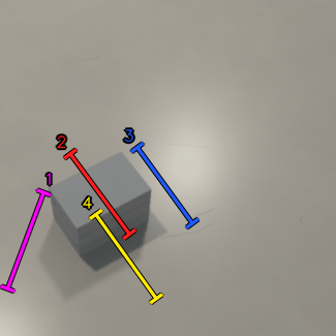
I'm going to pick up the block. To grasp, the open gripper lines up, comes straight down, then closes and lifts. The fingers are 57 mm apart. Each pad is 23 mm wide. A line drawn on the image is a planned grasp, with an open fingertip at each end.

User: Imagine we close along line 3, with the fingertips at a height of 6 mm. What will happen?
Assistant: The fingers miss it, and close on air.
